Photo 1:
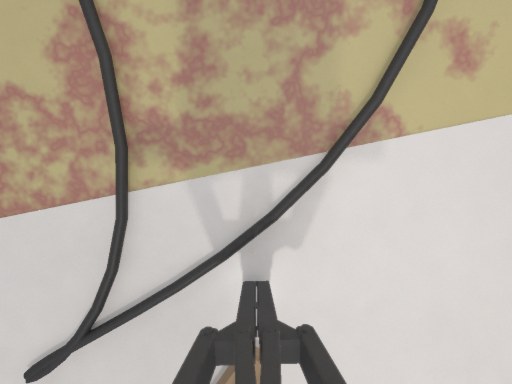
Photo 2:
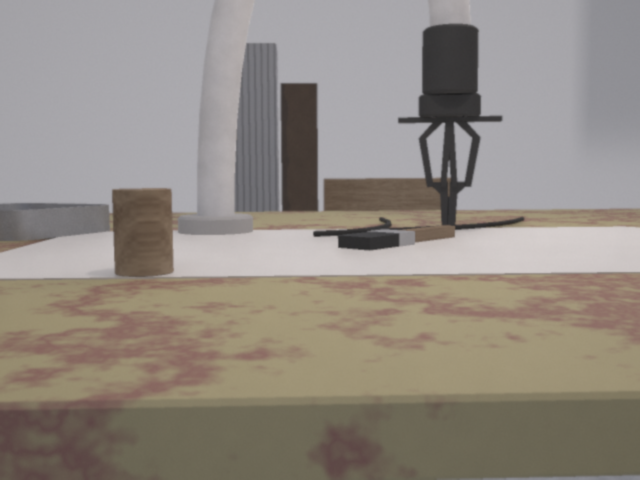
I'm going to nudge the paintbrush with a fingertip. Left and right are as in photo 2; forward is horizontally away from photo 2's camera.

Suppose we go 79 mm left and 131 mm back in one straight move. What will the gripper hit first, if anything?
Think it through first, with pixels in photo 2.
Path of the gripper's tip: (448, 226) to (390, 236)
Height above the table: 8 mm to 8 mm
After 42 mm, a finger hits the paintbrush at (441, 225).
Answer: The paintbrush
